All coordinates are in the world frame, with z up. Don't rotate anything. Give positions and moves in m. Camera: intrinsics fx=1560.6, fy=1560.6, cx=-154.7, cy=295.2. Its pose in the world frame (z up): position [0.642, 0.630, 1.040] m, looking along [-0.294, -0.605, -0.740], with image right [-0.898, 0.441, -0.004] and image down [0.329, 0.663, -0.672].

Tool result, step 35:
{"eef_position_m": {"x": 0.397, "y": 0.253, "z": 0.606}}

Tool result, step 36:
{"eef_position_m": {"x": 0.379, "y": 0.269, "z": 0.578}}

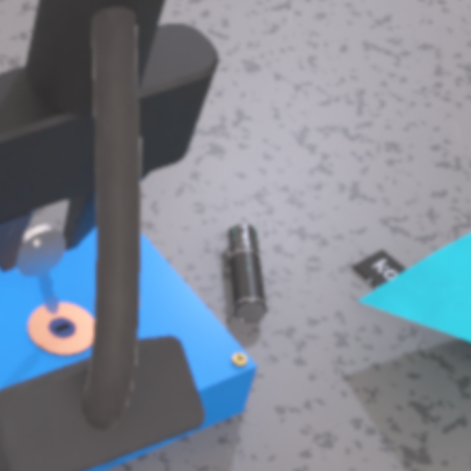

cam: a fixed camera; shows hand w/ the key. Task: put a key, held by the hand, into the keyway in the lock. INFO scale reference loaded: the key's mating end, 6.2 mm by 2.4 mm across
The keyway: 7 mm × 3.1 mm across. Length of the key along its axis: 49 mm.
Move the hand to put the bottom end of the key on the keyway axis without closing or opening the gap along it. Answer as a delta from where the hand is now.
{"x": -0.003, "y": 0.003, "z": 0.000}
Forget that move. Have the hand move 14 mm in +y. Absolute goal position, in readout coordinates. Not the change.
{"x": 0.379, "y": 0.283, "z": 0.578}
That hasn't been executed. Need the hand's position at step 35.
{"x": 0.397, "y": 0.253, "z": 0.606}
